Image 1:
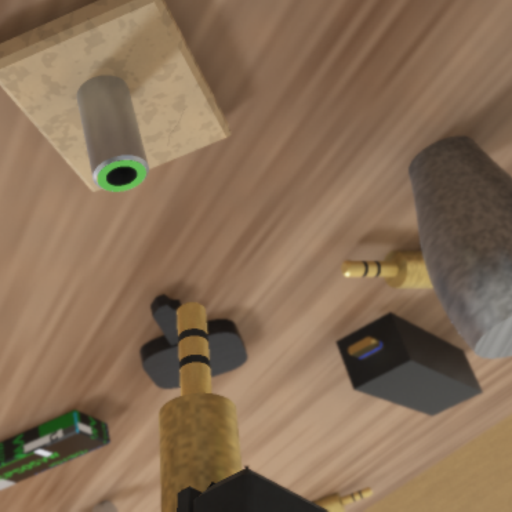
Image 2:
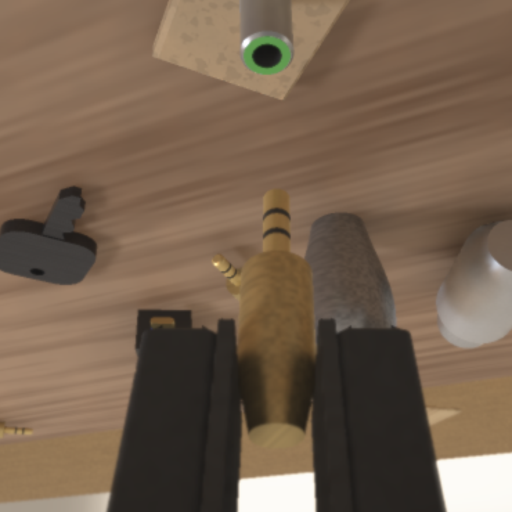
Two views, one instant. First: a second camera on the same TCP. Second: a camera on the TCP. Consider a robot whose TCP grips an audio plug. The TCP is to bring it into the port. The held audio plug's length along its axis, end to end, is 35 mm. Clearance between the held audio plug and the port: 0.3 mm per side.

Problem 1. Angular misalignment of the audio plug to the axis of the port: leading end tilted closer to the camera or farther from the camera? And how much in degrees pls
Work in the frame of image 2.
Farther, 13 deg
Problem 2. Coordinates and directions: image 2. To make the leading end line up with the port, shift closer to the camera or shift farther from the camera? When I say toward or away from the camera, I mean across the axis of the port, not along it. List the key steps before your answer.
Image 2: leading end at (276, 196), port at (267, 56)
Image 1: leading end at (191, 307), port at (121, 176)
Let g be the gap along the axis, d the offset away from image 2's camera, and s the offset to the right in image 2
s ≈ 0.7 mm
In image 2 it looks 17.2 mm out along the axis: 0.67 g + 0.74 d = 17.2
In image 1 it looks 4.6 mm across the axis (right is positive): 0.68 d + 0.74 s = 4.6
Solving: g = 19.0 mm, d = 6.0 mm
Answer: Closer
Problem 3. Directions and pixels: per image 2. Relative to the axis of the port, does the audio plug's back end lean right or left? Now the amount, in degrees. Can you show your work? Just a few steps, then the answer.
Leading end at (276, 196)
30 mm back along its center line: (276, 391)
If it were straight, that would be at (284, 414)
The difference has a component of 6.9 px left
At about 9.23 px/mm, that's 6.9 / 9.23 = 0.7 mm
Its back end leans asin(0.7 / 30) = 1° that way, so its leading end points right
Answer: Left, 1 deg
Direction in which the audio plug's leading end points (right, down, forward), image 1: [-0.08, -0.71, 0.70]
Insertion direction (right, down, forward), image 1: [-0.25, -0.78, 0.58]
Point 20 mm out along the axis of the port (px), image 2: (270, 173)
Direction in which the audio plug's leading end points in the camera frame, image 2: [0.00, -0.80, 0.60]
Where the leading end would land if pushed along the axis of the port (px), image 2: (273, 89)
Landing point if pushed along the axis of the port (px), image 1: (159, 186)
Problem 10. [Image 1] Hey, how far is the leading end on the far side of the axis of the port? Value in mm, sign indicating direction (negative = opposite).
+4.2
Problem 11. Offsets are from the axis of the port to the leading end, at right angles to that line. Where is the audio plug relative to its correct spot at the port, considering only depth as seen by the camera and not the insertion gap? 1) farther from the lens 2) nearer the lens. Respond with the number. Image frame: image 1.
1
